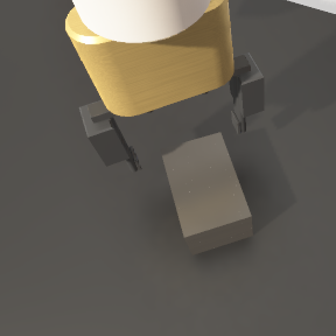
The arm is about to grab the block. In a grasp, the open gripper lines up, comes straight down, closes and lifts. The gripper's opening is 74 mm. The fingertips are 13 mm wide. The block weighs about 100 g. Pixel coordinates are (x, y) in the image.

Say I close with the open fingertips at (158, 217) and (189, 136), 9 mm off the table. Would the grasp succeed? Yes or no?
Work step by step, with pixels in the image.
Way in: clear.
The fingers overlap it by 25 mm from their tips.
They meet a corner or a slope.
That's too steep for friction to hold.
Answer: No
